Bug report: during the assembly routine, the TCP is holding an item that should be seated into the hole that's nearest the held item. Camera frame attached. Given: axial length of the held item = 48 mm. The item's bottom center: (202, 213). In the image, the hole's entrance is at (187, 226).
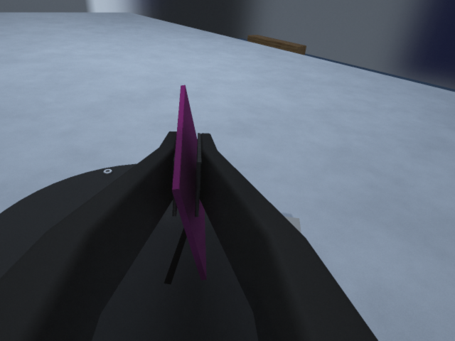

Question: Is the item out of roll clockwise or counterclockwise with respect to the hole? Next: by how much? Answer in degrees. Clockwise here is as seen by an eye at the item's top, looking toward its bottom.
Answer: 11° counterclockwise
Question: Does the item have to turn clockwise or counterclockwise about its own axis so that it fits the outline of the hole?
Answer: Clockwise
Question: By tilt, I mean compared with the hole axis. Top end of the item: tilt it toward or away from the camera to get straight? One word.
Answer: away
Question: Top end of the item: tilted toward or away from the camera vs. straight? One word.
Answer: toward
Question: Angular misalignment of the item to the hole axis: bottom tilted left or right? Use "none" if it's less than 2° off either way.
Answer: Right
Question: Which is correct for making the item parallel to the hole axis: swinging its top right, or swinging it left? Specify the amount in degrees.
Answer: 11° right
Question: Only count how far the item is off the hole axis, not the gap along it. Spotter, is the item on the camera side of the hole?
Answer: Yes
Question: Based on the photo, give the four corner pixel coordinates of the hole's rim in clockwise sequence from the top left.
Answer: (198, 187), (202, 188), (170, 284), (163, 283)
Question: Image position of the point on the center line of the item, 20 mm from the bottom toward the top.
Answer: (194, 182)
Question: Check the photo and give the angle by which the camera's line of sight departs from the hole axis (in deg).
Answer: 49
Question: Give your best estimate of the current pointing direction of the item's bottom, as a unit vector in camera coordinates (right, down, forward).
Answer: [0.12, 0.76, 0.64]
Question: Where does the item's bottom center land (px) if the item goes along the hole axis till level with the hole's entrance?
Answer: (201, 232)
